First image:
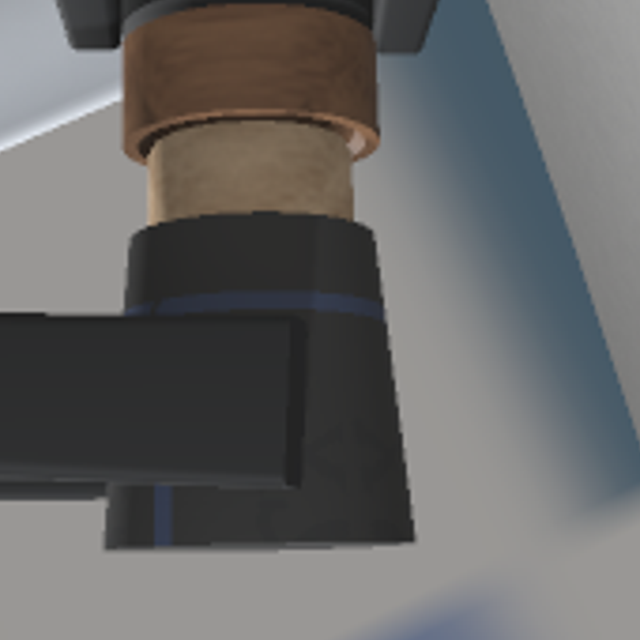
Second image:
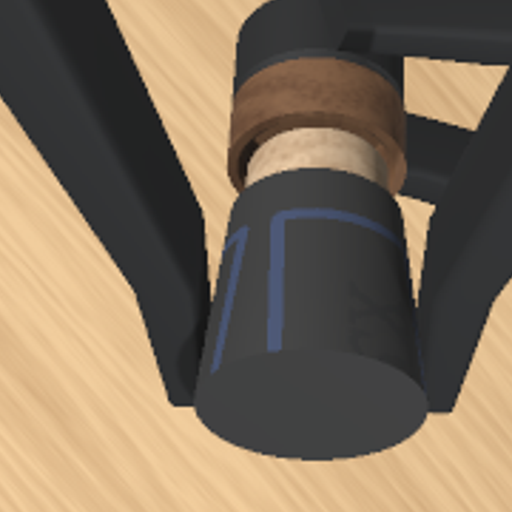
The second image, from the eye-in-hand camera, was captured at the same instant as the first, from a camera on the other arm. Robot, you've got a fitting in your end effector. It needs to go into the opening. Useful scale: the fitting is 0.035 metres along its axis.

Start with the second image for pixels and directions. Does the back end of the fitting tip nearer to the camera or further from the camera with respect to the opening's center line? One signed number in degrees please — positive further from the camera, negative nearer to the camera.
0

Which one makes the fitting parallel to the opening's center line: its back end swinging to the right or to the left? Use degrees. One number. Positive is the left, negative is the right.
0

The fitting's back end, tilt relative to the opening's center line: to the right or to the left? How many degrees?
0 degrees

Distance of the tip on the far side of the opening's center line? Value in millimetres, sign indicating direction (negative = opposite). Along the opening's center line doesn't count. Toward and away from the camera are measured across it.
0

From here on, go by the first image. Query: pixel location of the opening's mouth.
[251, 146]

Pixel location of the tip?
[249, 148]

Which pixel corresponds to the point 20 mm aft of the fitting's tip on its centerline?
[255, 372]

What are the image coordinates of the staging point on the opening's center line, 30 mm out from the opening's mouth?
[259, 487]

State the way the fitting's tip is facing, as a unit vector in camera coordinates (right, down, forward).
[-0.02, -0.98, 0.17]

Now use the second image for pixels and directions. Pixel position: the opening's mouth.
[316, 170]

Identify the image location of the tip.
[318, 170]

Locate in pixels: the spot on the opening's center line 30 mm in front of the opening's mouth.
[310, 370]

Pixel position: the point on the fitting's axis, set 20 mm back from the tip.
[314, 299]

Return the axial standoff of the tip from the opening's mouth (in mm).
0

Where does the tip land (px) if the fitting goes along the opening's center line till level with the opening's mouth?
[318, 169]

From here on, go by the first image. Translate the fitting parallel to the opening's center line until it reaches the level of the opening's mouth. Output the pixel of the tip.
[249, 146]

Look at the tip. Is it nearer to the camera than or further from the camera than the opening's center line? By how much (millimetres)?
0 mm
